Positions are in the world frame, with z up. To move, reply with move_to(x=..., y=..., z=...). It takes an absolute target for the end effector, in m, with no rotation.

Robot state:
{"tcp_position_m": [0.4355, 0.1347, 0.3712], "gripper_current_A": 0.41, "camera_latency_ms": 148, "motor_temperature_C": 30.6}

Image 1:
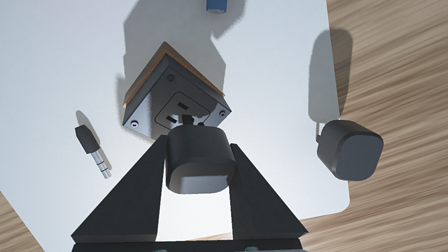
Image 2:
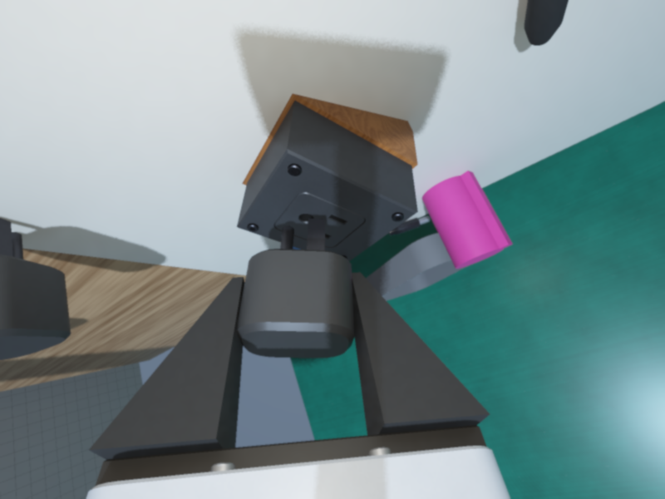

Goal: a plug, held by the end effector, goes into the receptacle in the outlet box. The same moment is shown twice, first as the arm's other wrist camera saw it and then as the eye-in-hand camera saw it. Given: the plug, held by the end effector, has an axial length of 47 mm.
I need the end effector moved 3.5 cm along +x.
move_to(x=0.4705, y=0.1347, z=0.3712)
